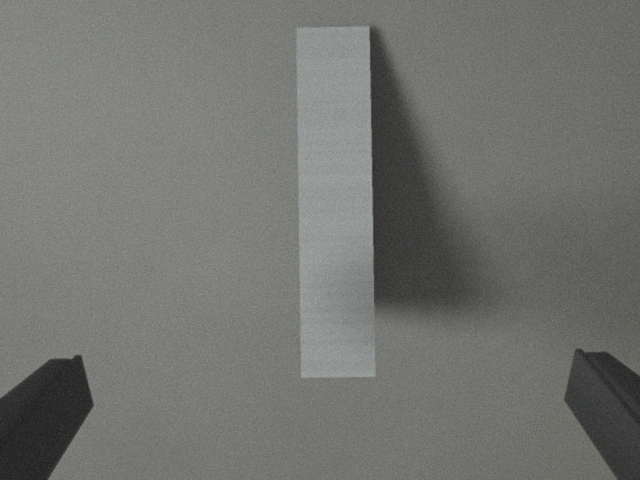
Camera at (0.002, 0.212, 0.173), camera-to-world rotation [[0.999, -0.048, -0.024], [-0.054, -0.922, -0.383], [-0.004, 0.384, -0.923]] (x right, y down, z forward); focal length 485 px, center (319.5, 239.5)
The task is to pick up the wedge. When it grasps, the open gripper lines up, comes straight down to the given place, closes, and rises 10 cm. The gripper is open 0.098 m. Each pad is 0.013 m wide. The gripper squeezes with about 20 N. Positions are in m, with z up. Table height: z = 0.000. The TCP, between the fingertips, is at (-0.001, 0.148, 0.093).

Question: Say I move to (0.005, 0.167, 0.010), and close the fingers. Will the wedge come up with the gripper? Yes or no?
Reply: Yes

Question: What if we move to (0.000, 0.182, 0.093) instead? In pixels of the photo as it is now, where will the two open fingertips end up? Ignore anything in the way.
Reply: (48, 226) and (601, 217)

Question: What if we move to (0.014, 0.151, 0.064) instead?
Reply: (191, 294) and (574, 288)

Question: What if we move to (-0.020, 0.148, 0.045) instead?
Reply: (96, 278) and (427, 273)

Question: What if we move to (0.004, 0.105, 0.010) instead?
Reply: (218, 332) and (466, 329)

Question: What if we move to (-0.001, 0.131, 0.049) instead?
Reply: (166, 330) and (491, 326)

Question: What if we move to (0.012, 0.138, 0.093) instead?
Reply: (159, 418) and (622, 412)
